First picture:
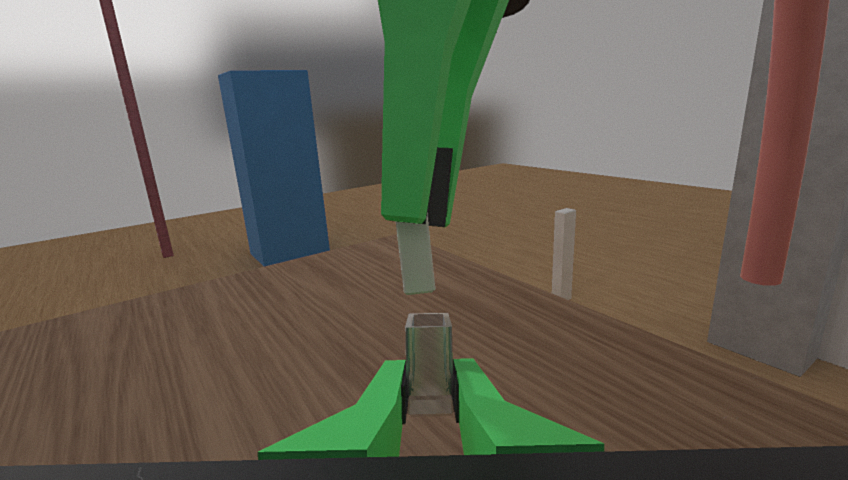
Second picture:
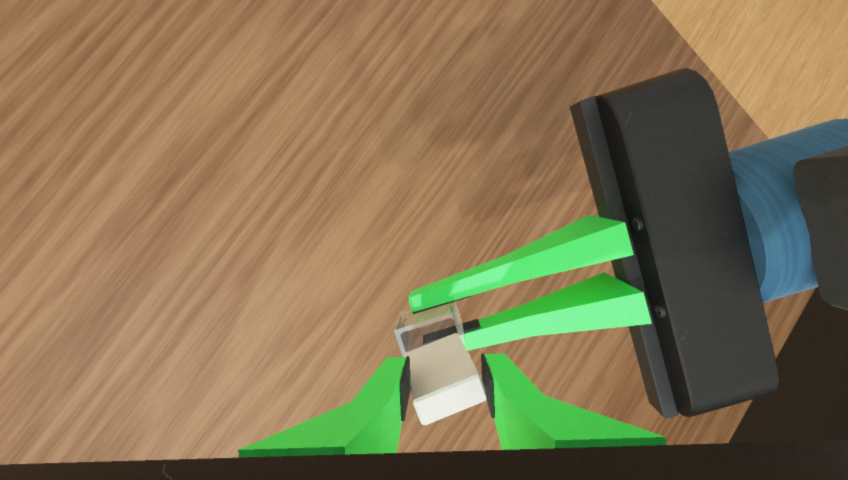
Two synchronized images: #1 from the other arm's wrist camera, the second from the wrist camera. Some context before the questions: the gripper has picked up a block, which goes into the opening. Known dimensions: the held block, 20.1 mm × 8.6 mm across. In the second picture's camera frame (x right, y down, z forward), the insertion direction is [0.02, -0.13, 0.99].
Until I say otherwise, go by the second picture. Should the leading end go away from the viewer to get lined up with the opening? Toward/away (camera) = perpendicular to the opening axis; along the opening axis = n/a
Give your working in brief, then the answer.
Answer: The second picture: leading end at (434, 352), opening at (429, 336)
The first picture: leading end at (419, 285), opening at (428, 319)
Let g be the gap along the axis, d the offset away from the second picture's camera, and s the offset to the right in the second picture
s ≈ 1.9 mm
In the second picture it looks 5.4 mm out along the axis: 0.35 g + 0.94 d - 0.02 s = 5.4
In the first picture it looks 9.7 mm out along the axis: 0.99 g + 0.06 d - 0.16 s = 9.7
Solving: g = 10.0 mm, d = 2.1 mm
Final answer: no

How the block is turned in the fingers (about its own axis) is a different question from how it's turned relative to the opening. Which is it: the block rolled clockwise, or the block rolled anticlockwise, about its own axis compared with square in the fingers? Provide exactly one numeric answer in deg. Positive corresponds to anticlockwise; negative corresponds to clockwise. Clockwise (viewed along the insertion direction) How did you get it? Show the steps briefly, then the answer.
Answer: Across its leading end, its midline runs from (409, 362) to (459, 342)
Square in the fingers, that would run from (407, 355) to (460, 350)
So it's rolled about 17° anticlockwise
Final answer: 17

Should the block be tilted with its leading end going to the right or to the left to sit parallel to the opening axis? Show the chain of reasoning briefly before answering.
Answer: Leading end at (434, 352)
30 mm back along its center line: (450, 398)
If it were straight, that would be at (433, 395)
The difference has a component of 17.1 px to the right
At about 3.59 px/mm, that's 17.1 / 3.59 = 4.8 mm
Its rear end leans asin(4.8 / 30) = 9° that way, so its leading end points to the left
Final answer: right

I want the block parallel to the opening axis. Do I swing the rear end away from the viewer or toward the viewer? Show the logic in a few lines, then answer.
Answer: Leading end at (434, 352)
30 mm back along its center line: (450, 398)
If it were straight, that would be at (433, 395)
The difference has a component of 3.6 px away from the viewer
At about 3.38 px/mm, that's 3.6 / 3.38 = 1.1 mm
Its rear end leans asin(1.1 / 30) = 2° that way, so its leading end points toward the viewer
Final answer: toward

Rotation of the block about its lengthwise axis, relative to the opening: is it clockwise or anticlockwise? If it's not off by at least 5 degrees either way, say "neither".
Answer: neither

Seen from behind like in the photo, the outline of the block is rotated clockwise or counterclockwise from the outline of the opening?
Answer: counterclockwise
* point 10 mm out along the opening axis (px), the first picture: (427, 285)
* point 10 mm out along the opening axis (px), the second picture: (429, 347)
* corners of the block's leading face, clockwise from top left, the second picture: (405, 353), (456, 333), (462, 351), (412, 371)
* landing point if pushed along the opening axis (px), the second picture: (434, 342)
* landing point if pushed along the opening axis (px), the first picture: (419, 320)
